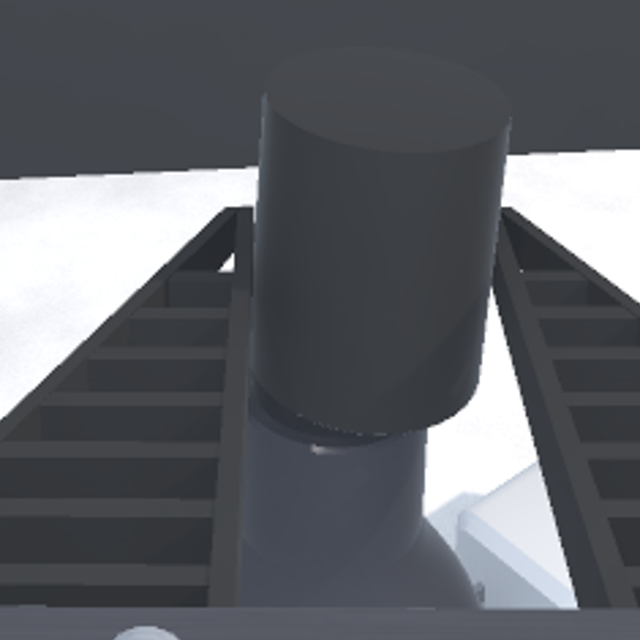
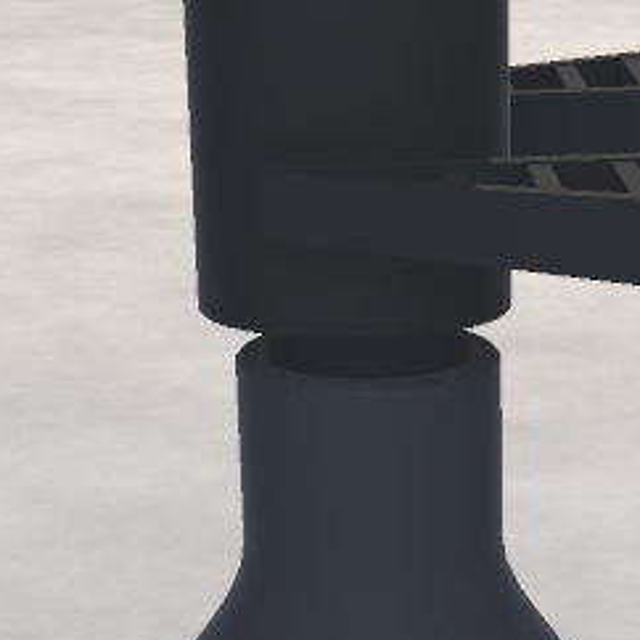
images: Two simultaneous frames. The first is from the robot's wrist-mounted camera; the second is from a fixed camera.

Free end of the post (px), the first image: (331, 382)
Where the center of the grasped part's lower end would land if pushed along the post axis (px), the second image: (357, 340)
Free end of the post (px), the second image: (369, 350)
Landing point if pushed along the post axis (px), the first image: (361, 377)
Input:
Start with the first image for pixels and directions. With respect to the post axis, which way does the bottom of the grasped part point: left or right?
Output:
Left
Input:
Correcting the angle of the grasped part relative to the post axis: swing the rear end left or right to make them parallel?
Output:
Left
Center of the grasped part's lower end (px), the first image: (362, 356)
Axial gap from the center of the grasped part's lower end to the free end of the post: 2.6 mm
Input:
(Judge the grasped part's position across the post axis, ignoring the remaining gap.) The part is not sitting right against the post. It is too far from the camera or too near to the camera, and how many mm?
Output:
Too far from the camera, by 1.0 mm.
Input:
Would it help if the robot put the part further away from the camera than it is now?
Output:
No
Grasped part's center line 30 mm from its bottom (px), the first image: (386, 98)
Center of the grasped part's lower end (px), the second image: (356, 308)
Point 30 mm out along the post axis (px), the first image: (338, 124)
